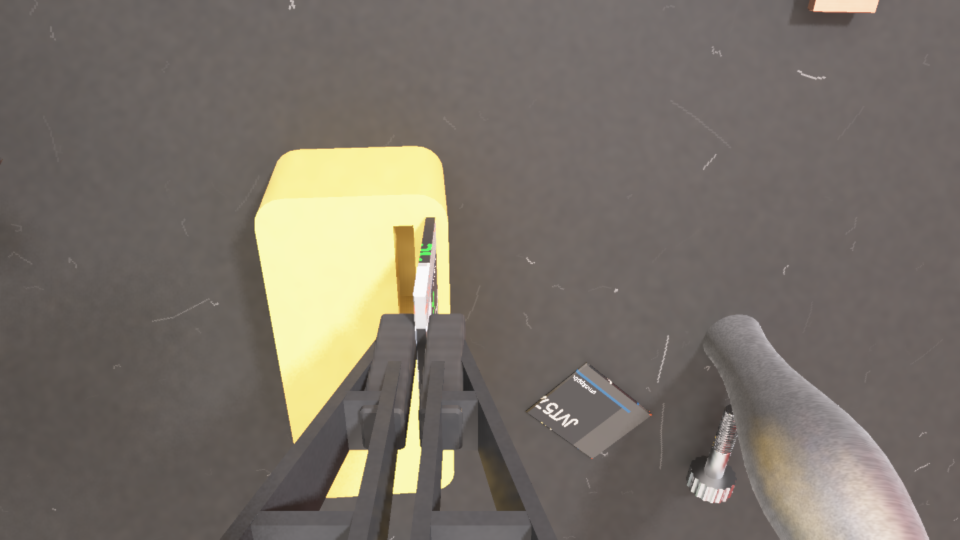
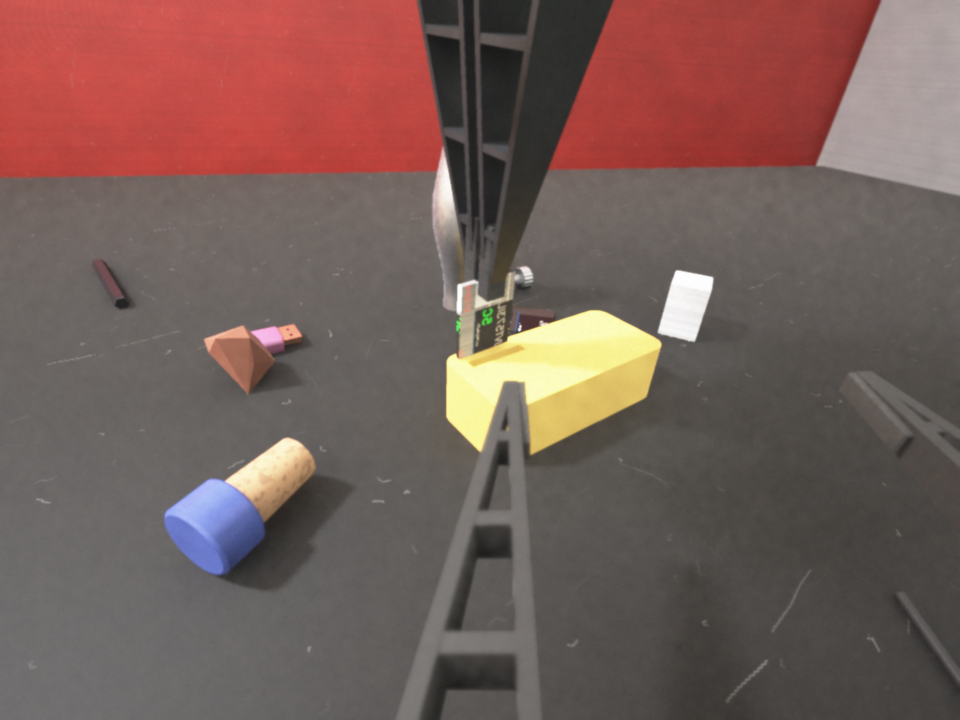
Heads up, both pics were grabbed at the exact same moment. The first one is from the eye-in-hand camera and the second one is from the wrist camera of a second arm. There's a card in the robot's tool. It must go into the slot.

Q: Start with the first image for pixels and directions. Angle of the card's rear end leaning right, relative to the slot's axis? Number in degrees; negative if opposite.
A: -5

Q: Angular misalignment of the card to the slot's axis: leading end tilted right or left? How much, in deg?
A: right, 5°

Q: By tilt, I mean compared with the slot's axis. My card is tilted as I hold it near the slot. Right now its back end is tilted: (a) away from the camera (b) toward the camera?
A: b

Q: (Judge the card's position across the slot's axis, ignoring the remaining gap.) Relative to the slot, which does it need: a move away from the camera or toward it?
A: away

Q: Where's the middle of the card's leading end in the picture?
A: (432, 267)

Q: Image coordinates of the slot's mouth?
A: (406, 278)

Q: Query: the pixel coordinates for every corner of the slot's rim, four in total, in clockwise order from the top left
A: (392, 225), (413, 225), (418, 326), (399, 327)

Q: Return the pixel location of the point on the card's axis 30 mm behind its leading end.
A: (422, 346)

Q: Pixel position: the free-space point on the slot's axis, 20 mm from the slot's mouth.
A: (405, 332)

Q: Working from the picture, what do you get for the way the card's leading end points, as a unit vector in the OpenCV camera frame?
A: [0.00, -0.48, 0.87]

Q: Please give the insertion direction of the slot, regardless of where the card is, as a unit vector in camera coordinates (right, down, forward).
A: [-0.08, -0.52, 0.85]

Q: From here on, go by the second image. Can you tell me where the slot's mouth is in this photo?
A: (497, 355)

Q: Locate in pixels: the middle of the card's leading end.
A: (482, 349)

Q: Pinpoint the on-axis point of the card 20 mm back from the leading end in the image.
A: (485, 306)

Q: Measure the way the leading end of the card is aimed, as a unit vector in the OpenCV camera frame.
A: [-0.06, 0.79, 0.61]

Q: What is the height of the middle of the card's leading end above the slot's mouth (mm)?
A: 0.8 mm

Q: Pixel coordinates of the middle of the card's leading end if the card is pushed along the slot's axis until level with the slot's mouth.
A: (482, 351)

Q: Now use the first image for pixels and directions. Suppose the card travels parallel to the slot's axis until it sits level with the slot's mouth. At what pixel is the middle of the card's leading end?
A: (432, 265)
